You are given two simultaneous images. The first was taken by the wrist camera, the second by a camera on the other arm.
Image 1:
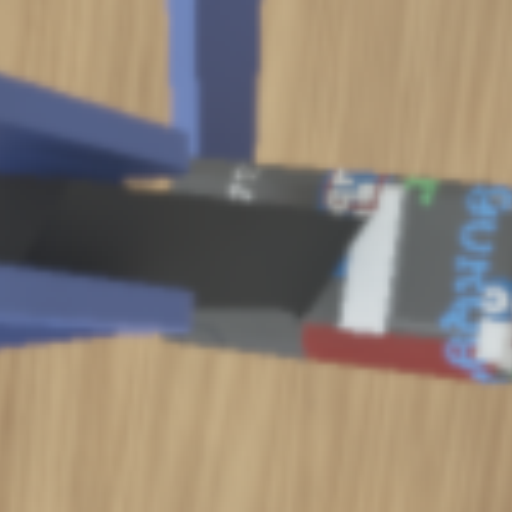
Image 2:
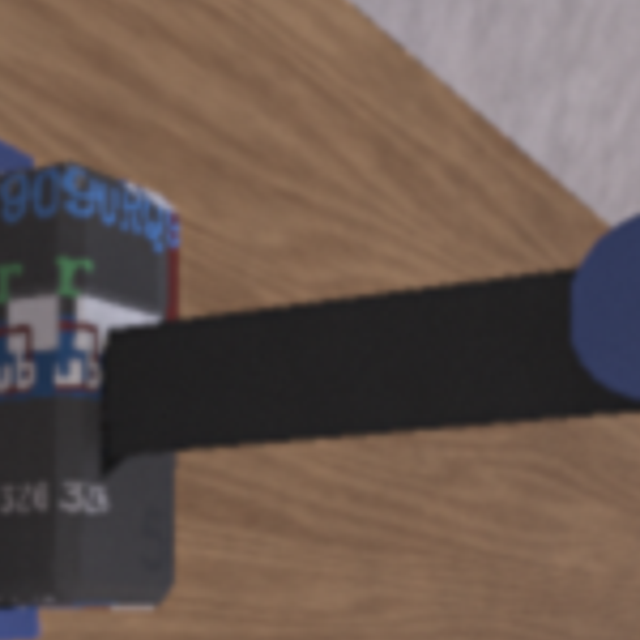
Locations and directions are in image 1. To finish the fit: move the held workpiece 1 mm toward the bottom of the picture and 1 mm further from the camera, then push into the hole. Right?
Yes. It's already straight, so go ahead.
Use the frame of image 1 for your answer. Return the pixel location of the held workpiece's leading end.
[316, 245]
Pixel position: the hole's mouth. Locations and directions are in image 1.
[306, 250]
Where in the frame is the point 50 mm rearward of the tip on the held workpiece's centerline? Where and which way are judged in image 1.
[93, 225]
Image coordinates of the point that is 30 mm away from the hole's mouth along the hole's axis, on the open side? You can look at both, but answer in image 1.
[178, 228]
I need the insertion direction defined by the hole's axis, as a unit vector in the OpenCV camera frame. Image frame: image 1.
[0.46, -0.11, 0.88]
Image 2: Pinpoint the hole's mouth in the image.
[123, 413]
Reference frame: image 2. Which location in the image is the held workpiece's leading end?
[126, 397]
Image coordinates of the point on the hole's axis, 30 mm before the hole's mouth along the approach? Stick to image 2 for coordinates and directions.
[414, 390]
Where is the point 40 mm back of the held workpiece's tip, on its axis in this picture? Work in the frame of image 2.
[536, 353]
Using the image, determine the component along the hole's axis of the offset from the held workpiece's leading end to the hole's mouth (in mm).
1 mm
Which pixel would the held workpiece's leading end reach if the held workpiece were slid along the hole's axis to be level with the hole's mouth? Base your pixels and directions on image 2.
[120, 397]
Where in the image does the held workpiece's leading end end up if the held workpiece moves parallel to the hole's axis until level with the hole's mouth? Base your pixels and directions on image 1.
[319, 245]
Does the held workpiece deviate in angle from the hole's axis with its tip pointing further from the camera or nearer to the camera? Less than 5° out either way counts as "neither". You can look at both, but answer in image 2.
neither
